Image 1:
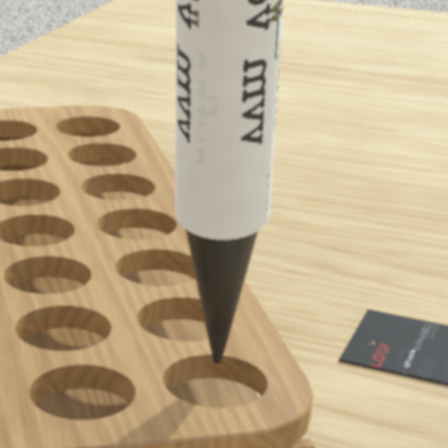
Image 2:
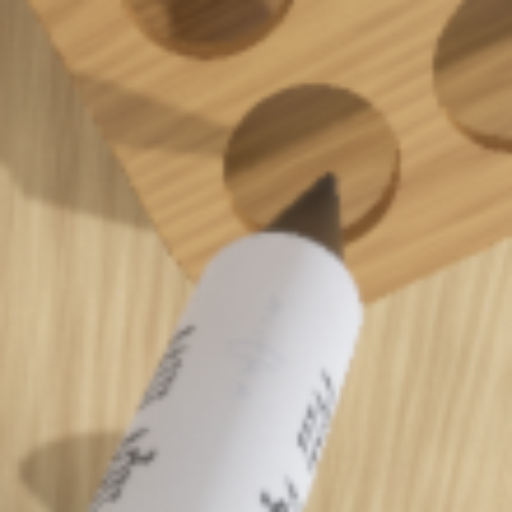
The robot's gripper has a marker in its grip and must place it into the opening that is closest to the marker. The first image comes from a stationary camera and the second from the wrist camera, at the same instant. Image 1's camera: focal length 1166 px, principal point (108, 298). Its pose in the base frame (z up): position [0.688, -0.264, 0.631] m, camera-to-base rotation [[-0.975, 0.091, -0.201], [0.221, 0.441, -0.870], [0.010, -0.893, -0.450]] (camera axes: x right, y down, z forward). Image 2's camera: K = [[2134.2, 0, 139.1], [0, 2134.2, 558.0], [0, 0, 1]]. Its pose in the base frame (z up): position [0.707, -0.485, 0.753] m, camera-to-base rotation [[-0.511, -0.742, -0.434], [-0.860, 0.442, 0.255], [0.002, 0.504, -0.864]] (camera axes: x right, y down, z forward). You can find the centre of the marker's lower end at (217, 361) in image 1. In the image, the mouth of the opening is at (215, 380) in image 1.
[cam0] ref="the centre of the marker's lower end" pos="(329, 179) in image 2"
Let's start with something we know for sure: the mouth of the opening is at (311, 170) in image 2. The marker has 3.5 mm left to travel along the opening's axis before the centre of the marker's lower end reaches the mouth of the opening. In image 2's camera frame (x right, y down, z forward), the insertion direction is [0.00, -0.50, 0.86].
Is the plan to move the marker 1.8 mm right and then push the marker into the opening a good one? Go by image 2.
No. That move goes the wrong way. Tilt the marker's tail end 13° right, pivoting on its leading end. Shift the marker 1.8 mm left. Then slide it straight in.
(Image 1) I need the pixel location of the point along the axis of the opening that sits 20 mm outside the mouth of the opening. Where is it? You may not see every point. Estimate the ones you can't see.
(220, 292)
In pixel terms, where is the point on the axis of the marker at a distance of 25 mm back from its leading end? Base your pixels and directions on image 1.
(220, 263)
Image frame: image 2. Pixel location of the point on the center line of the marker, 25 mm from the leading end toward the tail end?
(295, 263)
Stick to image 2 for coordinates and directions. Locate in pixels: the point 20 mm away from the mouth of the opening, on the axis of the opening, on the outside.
(324, 233)
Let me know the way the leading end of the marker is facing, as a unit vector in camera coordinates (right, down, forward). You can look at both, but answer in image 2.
[0.22, -0.51, 0.83]
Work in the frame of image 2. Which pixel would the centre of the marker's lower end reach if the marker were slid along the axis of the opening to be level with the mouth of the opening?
(327, 169)
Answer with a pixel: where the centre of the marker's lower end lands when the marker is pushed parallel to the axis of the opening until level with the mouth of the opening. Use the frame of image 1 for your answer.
(216, 375)
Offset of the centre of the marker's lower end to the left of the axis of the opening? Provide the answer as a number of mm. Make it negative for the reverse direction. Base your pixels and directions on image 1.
-0.2
